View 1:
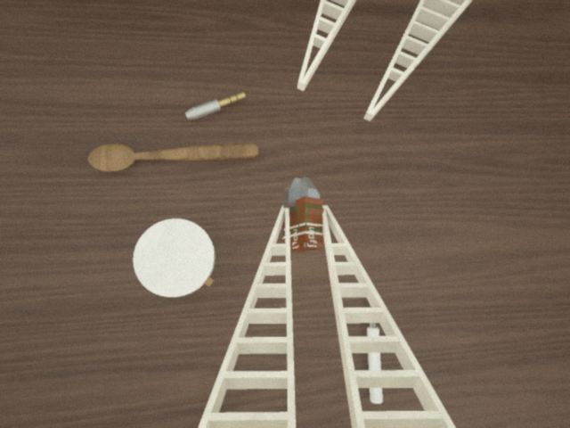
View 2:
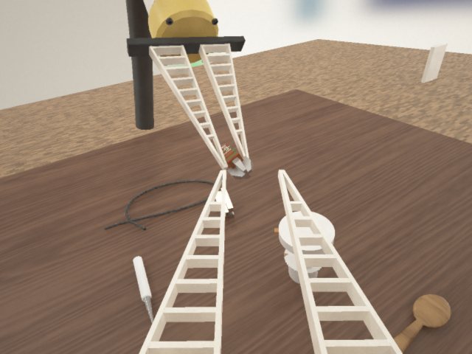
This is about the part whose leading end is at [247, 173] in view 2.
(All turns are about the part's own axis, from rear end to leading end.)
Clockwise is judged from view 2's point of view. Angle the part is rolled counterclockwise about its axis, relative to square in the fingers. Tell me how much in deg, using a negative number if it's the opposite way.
31
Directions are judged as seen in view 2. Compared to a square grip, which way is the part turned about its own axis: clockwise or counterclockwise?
Counterclockwise
